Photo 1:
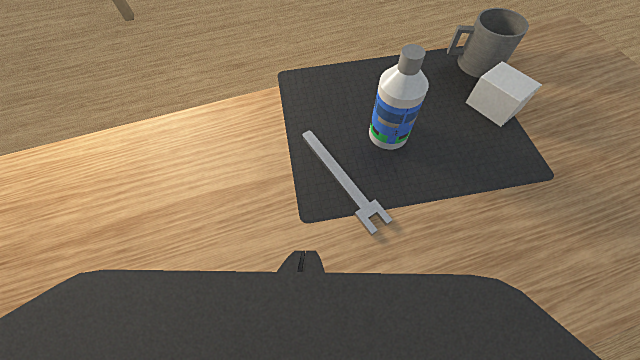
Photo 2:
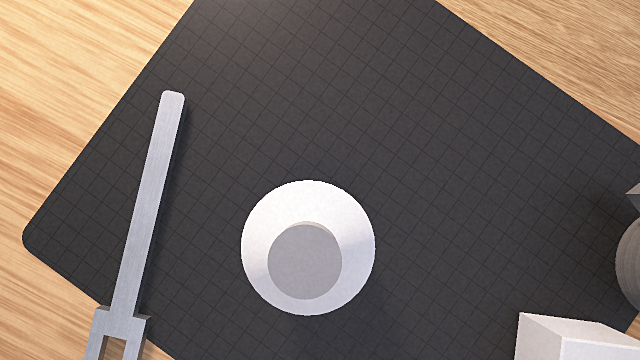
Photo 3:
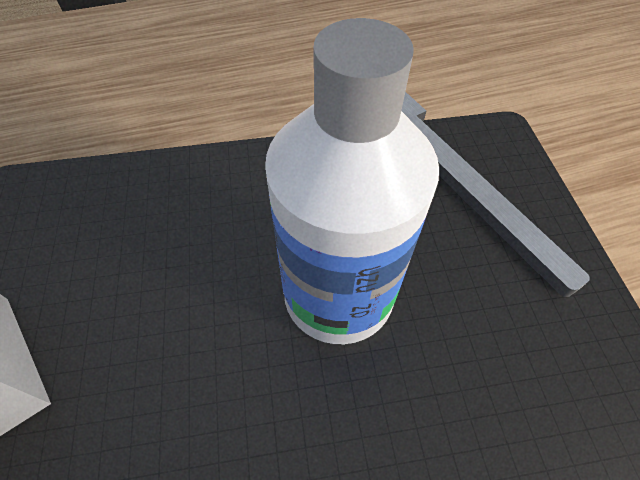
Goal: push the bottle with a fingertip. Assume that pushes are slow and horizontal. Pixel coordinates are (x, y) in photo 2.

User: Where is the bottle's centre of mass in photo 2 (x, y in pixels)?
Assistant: (310, 238)

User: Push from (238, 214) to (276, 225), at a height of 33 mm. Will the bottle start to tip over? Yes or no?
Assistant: No
